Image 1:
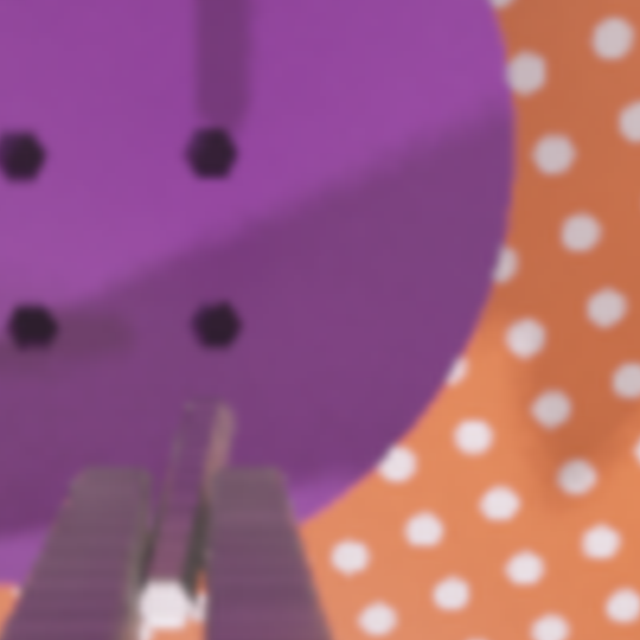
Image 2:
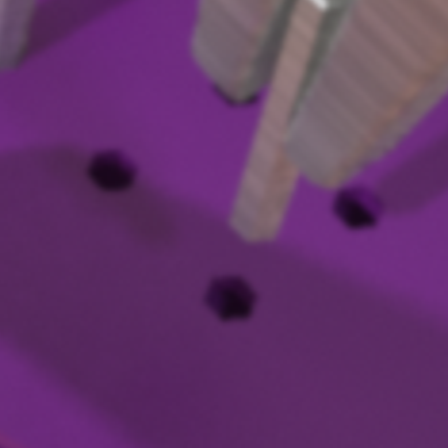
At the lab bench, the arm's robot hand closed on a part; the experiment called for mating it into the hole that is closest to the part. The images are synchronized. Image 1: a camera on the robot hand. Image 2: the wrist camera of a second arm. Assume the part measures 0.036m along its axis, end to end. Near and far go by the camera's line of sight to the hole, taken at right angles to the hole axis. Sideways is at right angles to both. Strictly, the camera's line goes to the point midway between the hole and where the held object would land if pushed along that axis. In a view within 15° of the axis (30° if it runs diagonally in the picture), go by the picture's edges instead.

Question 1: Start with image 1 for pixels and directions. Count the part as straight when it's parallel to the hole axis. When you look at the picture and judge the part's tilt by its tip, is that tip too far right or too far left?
The tip is too far right.
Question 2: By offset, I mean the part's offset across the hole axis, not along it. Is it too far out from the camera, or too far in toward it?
Too far out from the camera, 1.7 mm.
